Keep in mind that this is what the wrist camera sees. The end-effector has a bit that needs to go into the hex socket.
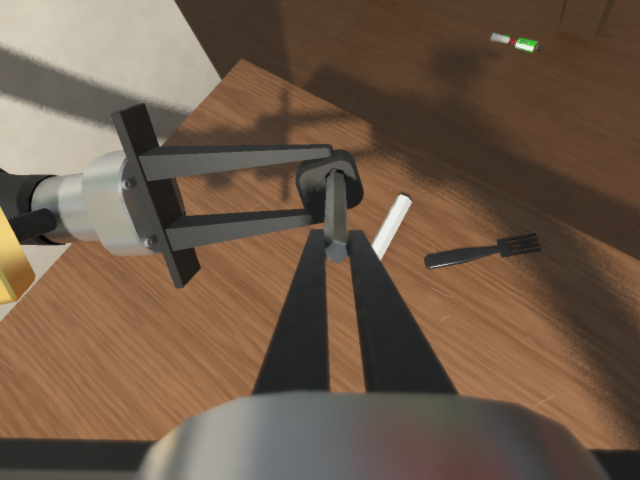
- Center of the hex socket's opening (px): (335, 178)
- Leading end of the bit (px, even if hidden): (336, 180)
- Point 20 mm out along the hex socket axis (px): (337, 190)
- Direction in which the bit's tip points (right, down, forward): [0.03, -0.42, 0.91]
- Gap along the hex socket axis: 3 mm
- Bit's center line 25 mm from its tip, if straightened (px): (338, 196)
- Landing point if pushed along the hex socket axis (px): (335, 178)

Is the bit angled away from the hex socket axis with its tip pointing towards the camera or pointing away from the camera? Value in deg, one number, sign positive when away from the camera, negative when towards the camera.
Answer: -1

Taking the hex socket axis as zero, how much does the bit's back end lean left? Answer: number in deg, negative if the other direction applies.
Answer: 2

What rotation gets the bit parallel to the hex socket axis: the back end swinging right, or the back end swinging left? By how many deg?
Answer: 2° right

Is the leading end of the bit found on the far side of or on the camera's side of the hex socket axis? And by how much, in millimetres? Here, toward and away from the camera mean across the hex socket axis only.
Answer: 0 mm
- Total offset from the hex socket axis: 0 mm
